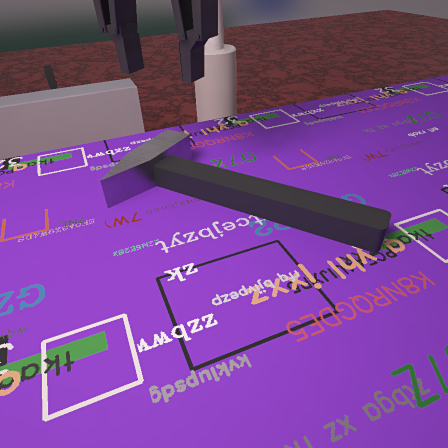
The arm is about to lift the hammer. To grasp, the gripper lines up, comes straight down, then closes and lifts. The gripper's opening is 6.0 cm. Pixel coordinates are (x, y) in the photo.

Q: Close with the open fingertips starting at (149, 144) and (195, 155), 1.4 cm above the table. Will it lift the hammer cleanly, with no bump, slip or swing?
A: Yes
